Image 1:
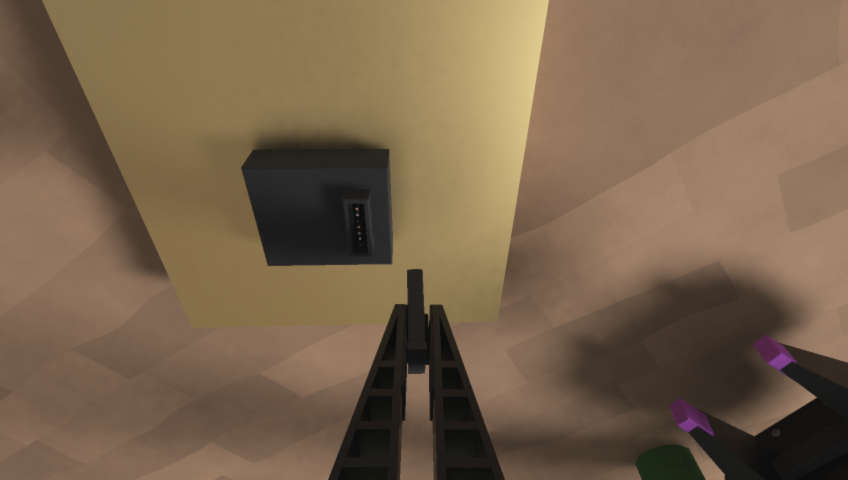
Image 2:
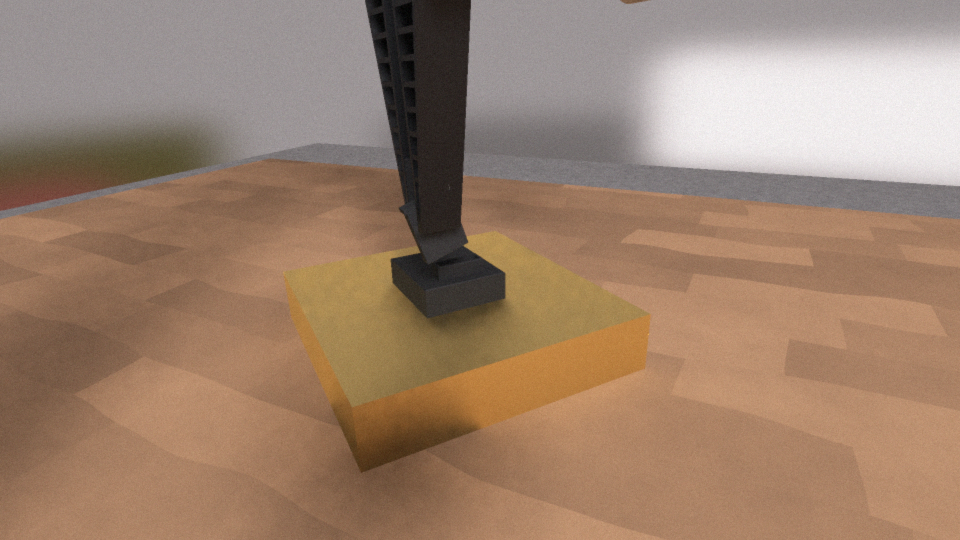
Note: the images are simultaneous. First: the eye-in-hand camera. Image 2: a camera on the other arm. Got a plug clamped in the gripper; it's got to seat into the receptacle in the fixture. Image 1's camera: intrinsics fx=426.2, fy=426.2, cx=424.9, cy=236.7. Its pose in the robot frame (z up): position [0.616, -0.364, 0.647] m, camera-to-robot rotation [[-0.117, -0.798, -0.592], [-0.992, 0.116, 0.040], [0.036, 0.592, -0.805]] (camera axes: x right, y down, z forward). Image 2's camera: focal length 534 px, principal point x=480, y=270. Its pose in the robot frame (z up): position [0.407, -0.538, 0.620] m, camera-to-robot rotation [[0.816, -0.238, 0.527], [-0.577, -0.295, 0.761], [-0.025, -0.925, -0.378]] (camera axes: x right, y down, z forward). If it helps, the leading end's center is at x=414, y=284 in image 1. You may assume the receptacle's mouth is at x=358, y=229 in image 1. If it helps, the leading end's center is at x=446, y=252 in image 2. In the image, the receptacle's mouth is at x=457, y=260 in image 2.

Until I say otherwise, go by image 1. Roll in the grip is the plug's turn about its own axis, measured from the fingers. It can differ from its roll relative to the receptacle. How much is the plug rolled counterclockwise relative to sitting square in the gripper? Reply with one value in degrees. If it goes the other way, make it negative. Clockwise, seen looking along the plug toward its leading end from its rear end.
-1
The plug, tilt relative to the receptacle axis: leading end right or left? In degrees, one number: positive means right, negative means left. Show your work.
Leading end at x=414, y=284
20 mm back along its center line: x=416, y=340
If it were straight, that would be at x=415, y=329
The difference has a component of 2.4 px right
At about 3.25 px/mm, that's 2.4 / 3.25 = 0.7 mm
Its rear end leans asin(0.7 / 20) = 2° that way, so its leading end points left
Answer: -2
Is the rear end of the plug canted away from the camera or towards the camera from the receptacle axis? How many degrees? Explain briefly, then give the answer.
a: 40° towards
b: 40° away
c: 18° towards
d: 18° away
If it were straight, the plug would be seen about 43° from end-on
It's seen about 61° from end-on
Its rear end leans 61 - 43 = 18° away from the camera, so its leading end points towards the camera
Answer: d
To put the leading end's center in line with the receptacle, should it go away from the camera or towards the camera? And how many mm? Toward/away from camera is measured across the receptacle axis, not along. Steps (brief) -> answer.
Image 1: leading end at x=414, y=284, receptacle at x=358, y=229
Image 2: leading end at x=446, y=252, receptacle at x=457, y=260
Let g be the gap along the axis, d the offset away from image 1's camera, and s the offset to the right in image 1
s ≈ 20.2 mm
In image 1 it looks 15.3 mm out along the axis: 0.58 g + 0.81 d - 0.09 s = 15.3
In image 2 it looks 3.7 mm out along the axis: 0.93 g - 0.12 d - 0.34 s = 3.7
Solving: g = 12.9 mm, d = 11.9 mm
Answer: 11.9 mm towards
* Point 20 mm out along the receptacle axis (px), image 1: x=352, y=267
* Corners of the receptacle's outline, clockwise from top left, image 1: x=347, y=203, x=363, y=203, x=368, y=253, x=353, y=253
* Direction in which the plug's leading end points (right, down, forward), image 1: [-0.04, -0.82, 0.58]
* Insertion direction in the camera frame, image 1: [-0.04, -0.59, 0.81]
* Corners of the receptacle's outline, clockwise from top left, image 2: x=435, y=262, x=474, y=254, x=479, y=257, x=439, y=266
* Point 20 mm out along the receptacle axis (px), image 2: x=455, y=220
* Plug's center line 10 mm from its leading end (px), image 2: x=438, y=232
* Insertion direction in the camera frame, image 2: [0.03, 0.93, 0.38]
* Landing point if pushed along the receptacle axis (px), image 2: x=447, y=279
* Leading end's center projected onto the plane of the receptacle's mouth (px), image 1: x=414, y=260
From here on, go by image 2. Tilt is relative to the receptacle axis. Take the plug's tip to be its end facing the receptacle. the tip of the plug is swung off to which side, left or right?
right
